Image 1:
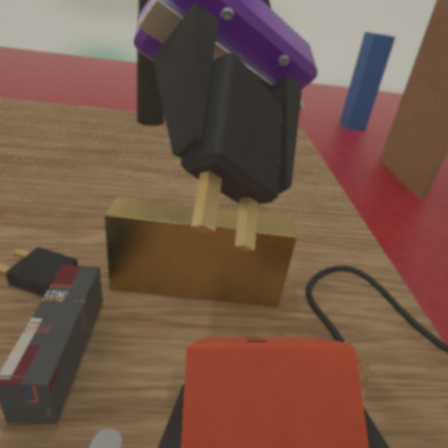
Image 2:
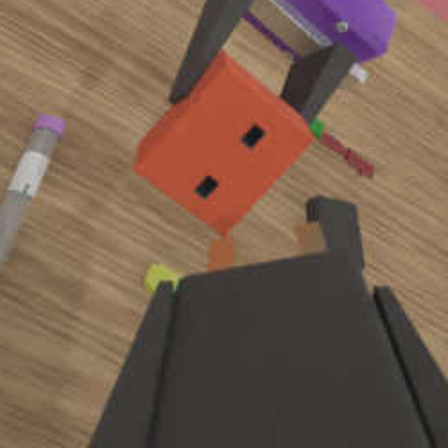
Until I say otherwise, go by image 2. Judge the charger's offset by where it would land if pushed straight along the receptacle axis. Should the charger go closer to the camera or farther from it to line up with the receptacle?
Closer
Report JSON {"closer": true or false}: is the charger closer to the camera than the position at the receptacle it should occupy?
{"closer": false}
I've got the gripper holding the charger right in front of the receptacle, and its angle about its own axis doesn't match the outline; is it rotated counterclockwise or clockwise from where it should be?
It's rotated 37° clockwise from where it should be.
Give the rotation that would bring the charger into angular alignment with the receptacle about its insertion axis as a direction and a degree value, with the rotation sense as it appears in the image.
anticlockwise 37 deg
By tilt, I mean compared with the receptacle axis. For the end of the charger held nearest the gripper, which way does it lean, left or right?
left
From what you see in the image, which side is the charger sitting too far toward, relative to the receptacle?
The right
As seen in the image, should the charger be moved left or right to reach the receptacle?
Left
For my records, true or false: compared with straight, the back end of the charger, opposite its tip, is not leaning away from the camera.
True
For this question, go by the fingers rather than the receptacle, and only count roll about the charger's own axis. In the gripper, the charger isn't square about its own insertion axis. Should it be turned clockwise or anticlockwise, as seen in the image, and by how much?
clockwise, 12°
